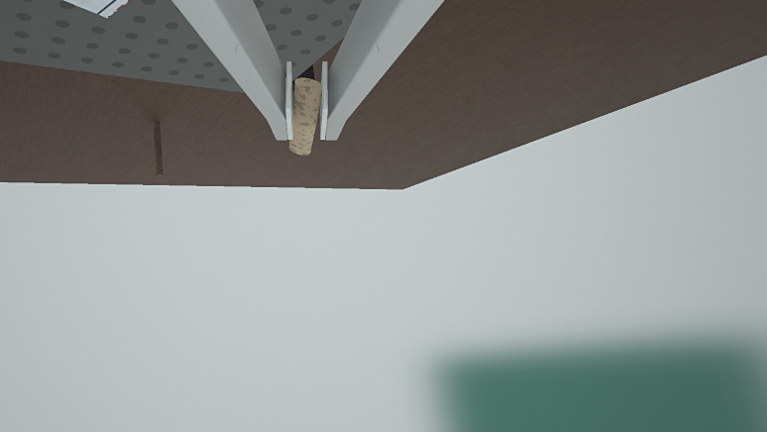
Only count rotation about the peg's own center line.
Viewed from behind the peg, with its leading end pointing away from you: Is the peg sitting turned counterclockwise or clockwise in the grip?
clockwise
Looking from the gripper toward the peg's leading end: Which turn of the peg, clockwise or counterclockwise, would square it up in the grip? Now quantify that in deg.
counterclockwise, 15 degrees
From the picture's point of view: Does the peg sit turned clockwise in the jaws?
yes
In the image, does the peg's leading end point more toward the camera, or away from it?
away
